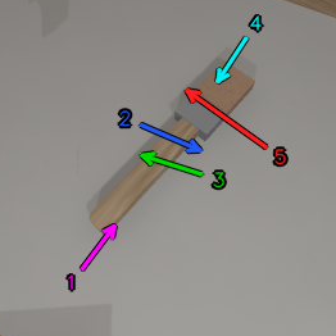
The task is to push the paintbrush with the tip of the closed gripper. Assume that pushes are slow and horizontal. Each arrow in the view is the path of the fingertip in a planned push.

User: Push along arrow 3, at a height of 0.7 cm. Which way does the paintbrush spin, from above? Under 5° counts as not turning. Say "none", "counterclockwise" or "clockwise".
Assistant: clockwise
